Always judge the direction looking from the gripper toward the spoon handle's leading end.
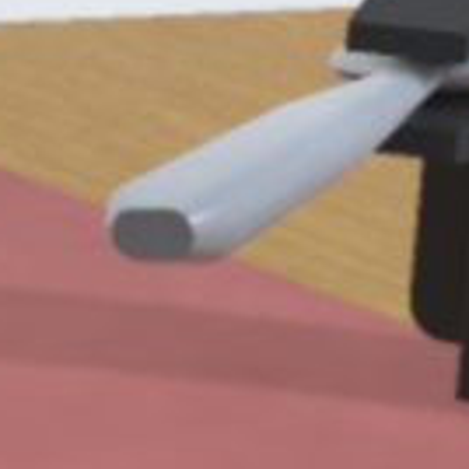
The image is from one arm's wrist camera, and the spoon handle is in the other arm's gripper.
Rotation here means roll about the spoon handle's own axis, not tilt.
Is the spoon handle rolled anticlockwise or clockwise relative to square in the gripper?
Clockwise
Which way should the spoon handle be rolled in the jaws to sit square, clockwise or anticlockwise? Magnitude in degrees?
Anticlockwise, 7 degrees
